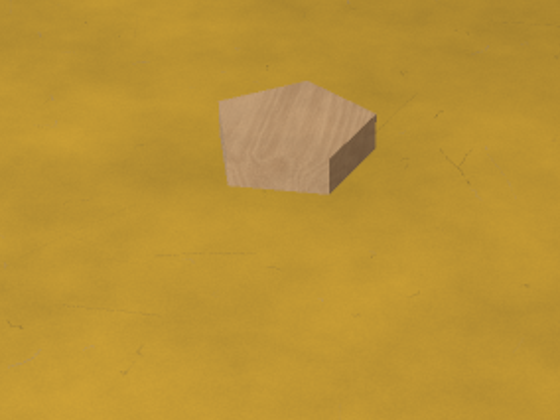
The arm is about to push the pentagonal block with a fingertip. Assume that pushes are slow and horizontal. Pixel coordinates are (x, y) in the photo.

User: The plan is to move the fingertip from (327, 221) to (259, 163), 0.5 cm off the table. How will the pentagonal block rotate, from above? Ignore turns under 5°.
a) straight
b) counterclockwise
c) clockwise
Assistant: c
